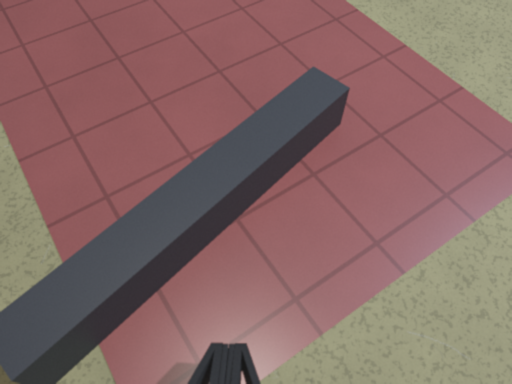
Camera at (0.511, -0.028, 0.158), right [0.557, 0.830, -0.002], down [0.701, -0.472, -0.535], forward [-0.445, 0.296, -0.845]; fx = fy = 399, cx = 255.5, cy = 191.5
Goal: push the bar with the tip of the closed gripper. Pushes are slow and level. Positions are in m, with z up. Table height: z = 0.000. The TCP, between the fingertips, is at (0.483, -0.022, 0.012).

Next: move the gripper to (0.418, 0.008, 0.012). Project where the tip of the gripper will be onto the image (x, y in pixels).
(209, 182)

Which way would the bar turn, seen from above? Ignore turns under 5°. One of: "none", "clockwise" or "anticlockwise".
none

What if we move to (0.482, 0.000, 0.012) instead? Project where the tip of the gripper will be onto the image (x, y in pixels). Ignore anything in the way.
(279, 314)

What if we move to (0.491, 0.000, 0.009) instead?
(294, 338)
